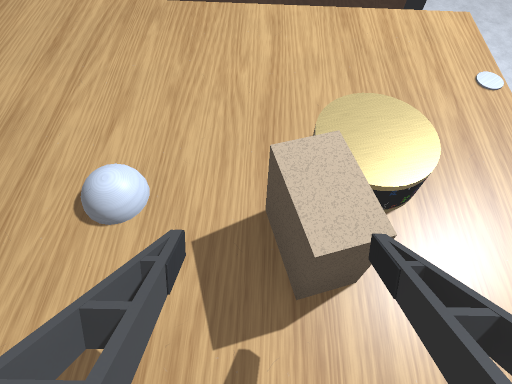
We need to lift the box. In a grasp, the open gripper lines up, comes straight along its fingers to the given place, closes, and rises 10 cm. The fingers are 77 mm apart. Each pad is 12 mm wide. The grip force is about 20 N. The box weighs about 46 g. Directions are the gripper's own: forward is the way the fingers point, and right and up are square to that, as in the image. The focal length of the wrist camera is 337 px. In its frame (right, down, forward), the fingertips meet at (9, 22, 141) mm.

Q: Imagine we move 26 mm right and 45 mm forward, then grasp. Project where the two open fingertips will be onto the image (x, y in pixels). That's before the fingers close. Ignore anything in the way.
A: (249, 206) and (390, 209)

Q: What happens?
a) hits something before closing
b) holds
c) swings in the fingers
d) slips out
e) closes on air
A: b

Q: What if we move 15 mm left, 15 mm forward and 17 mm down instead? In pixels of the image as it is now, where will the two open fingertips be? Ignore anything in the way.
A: (162, 259) and (324, 263)
